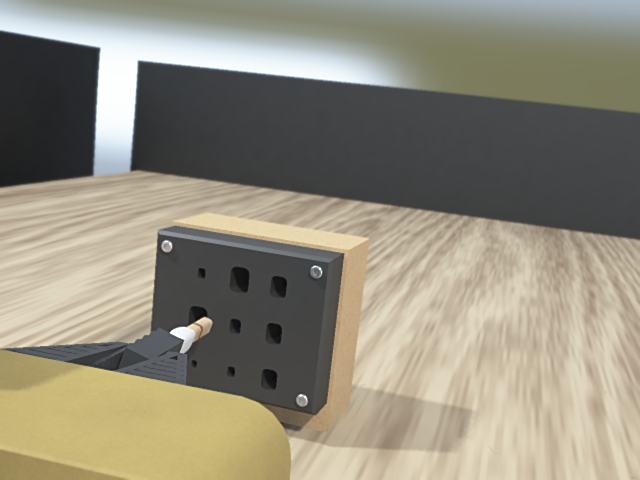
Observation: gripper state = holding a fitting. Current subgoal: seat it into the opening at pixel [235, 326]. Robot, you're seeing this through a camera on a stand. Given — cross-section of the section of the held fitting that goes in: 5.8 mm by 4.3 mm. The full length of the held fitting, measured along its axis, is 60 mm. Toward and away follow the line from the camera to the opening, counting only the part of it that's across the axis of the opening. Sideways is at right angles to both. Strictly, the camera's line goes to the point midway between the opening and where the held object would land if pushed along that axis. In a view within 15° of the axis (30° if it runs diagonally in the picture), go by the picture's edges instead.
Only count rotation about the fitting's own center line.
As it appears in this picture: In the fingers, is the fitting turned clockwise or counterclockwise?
Clockwise

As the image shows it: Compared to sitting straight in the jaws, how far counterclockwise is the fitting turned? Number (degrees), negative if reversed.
-17.5
